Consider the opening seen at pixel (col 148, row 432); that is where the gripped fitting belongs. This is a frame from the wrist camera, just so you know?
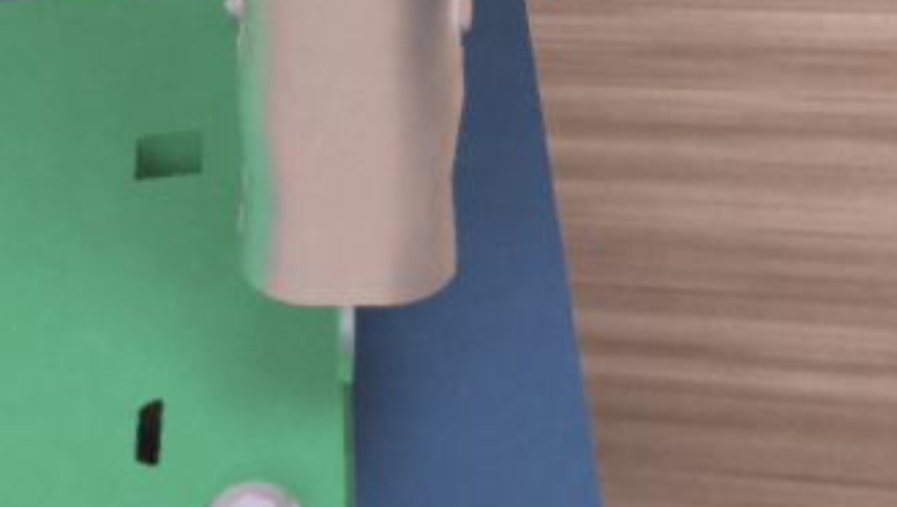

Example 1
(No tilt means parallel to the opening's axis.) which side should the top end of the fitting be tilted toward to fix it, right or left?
left
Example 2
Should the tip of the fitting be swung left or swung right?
It should be swung right.
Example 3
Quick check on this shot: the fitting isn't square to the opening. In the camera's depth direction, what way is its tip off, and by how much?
Toward the camera, 7°
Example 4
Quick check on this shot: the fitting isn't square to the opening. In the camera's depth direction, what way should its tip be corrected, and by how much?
Away from the camera, 7°
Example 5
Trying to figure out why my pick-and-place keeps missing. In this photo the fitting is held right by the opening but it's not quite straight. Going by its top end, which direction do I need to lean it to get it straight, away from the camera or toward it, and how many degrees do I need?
Toward the camera, 7°
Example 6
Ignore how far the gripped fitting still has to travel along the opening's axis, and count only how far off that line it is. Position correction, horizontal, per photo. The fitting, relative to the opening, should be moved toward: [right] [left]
Left
